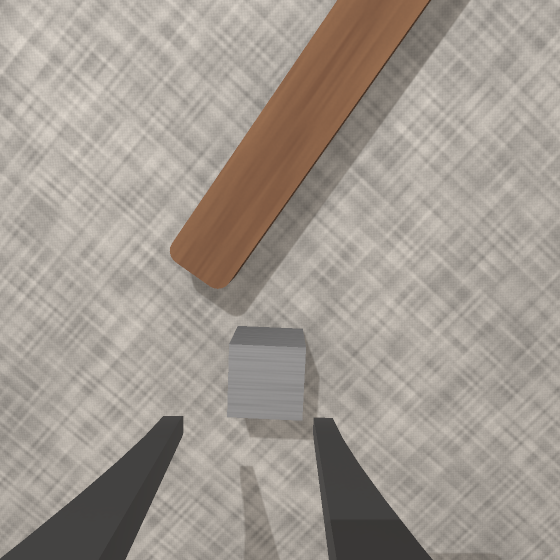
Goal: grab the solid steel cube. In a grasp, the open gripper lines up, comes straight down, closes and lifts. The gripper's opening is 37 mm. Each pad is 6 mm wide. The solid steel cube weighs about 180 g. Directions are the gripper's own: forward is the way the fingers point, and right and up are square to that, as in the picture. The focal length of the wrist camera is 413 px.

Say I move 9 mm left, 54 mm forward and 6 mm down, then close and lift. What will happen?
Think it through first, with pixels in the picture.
Open fingertips: (193, 376) and (281, 377)
Their height above the table: 13 mm
Way in: a finger hits the solid steel cube at (292, 386).
Answer: A finger hits the solid steel cube on the way in.

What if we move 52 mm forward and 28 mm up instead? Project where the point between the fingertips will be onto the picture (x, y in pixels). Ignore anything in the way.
(259, 297)

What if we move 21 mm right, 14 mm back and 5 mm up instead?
(325, 430)

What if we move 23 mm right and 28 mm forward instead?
(321, 387)

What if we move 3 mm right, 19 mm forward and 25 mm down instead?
(262, 467)
